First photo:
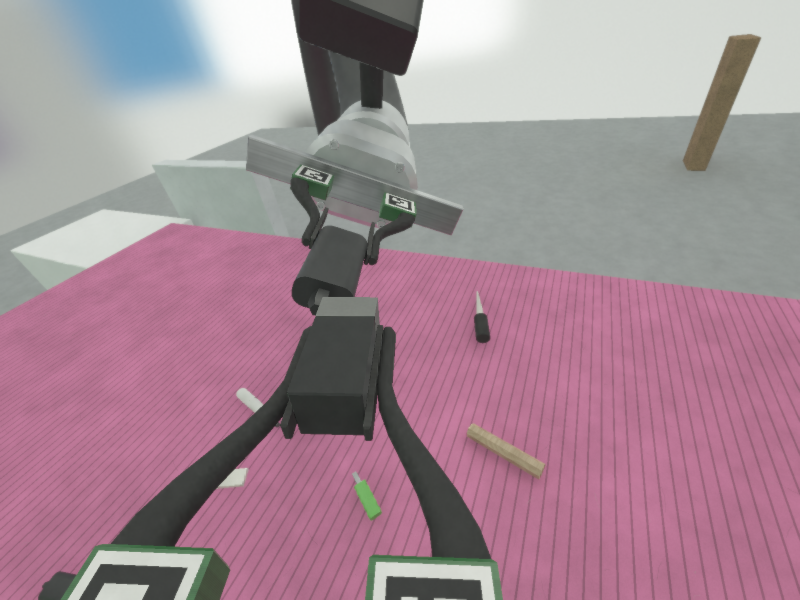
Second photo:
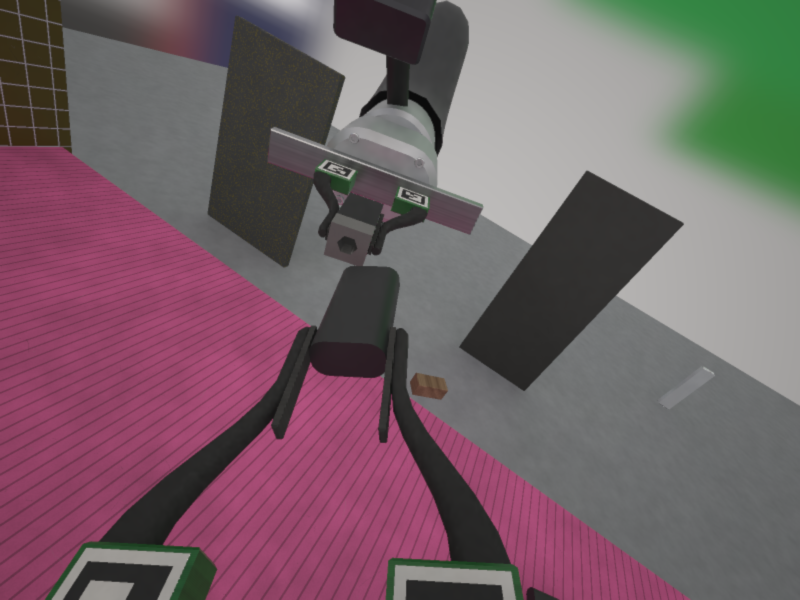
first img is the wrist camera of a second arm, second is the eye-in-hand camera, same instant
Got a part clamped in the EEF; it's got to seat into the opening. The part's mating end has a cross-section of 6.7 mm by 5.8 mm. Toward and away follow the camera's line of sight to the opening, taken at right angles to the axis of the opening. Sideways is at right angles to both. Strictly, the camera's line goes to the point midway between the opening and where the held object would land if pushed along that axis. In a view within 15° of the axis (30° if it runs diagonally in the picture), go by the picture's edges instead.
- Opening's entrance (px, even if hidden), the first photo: [352, 317]
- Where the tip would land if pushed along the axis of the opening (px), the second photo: [376, 262]
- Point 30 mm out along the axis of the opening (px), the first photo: [366, 260]
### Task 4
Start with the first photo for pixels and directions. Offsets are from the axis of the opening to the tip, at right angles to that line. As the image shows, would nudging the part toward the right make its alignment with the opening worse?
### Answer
No
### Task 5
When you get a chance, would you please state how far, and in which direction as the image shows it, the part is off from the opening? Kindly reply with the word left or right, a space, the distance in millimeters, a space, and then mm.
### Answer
left 9.7 mm
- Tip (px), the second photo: [374, 271]
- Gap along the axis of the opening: 0.60 cm
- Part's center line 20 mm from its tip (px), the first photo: [331, 273]
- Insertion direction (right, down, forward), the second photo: [0.09, -0.57, 0.82]
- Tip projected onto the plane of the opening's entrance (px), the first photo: [312, 324]
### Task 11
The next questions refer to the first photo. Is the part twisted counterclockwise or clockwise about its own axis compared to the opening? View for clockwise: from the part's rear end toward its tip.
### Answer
Counterclockwise
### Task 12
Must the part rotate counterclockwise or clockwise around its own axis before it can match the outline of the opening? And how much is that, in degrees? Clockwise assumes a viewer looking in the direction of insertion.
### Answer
20.0° clockwise
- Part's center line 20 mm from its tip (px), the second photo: [363, 306]
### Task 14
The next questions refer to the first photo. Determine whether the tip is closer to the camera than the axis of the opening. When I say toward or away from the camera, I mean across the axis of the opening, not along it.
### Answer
No
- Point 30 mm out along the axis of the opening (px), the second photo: [323, 294]
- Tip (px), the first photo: [317, 310]
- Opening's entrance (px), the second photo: [347, 245]
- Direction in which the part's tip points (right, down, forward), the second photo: [0.09, -0.57, 0.82]
